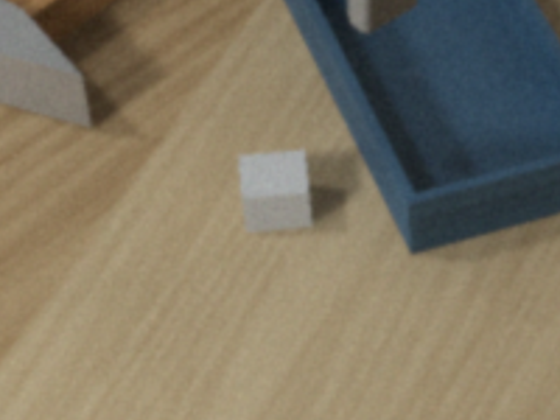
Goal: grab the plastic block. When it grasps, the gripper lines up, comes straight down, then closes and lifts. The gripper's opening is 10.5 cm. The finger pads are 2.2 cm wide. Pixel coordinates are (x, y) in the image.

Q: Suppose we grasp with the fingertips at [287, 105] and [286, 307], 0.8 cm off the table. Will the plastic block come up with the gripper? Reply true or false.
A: true
